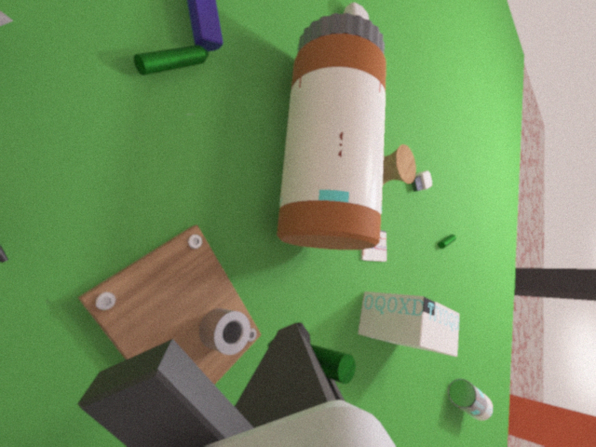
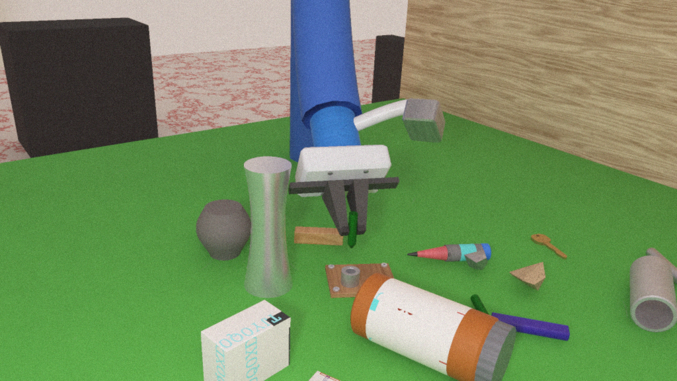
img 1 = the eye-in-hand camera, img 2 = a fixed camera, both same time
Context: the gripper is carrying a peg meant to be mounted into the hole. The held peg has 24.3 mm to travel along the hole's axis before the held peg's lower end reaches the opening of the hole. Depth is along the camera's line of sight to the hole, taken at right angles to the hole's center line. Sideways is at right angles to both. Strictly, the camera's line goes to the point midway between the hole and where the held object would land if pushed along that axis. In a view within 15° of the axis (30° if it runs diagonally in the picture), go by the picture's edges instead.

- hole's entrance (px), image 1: [233, 332]
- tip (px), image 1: [269, 345]
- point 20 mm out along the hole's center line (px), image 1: [261, 341]
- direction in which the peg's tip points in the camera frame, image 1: [-0.69, 0.08, 0.72]
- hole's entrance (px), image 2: [350, 270]
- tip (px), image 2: [351, 248]
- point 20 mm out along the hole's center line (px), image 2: [351, 252]
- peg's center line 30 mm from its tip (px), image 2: [353, 218]
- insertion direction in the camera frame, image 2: [-0.05, 0.91, 0.40]
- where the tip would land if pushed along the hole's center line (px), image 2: [350, 270]
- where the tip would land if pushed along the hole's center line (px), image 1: [233, 334]
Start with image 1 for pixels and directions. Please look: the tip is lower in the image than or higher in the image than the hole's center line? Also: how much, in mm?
0 mm
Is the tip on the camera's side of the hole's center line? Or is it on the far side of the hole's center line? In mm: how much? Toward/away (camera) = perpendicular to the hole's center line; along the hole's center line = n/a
0 mm
